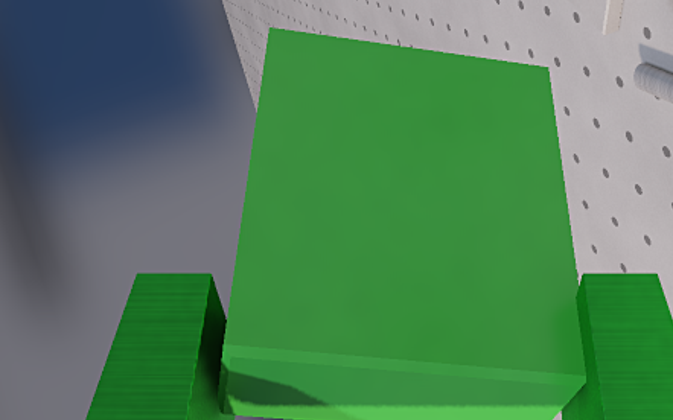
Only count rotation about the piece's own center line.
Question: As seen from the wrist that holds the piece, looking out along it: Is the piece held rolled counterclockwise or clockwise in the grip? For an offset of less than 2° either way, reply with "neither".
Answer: clockwise

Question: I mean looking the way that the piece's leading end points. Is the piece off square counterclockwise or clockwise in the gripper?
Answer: clockwise

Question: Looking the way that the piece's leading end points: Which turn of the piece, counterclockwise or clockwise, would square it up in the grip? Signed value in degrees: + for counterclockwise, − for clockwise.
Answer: +12

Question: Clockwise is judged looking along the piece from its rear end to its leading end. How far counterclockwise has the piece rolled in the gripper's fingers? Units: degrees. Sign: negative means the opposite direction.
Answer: -12
